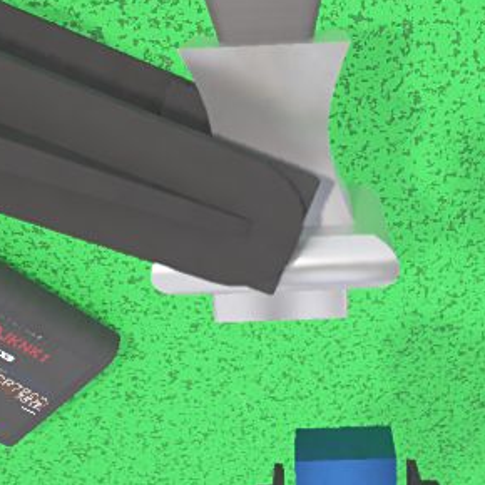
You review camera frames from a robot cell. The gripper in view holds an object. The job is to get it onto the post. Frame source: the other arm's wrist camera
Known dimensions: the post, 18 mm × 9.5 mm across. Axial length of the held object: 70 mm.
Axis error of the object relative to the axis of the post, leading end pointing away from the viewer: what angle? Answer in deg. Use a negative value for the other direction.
3
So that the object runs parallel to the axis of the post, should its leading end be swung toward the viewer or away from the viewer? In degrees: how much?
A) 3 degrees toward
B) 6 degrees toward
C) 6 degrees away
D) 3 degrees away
A
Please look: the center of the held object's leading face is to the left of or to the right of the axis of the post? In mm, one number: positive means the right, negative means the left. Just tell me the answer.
-10
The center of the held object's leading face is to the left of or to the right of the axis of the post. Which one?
Left
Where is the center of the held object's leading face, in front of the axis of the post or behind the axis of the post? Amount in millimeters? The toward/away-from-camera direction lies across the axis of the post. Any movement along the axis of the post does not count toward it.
19 mm behind
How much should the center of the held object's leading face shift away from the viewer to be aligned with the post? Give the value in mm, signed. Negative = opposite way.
-19
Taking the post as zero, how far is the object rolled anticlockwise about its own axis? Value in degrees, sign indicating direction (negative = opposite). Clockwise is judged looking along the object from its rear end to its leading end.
0
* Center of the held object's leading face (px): [282, 299]
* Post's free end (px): [344, 442]
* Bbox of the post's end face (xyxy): [294, 425, 397, 461]
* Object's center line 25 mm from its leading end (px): [275, 179]
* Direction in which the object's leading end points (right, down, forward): [0.05, 0.93, 0.37]
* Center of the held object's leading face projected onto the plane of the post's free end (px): [287, 387]
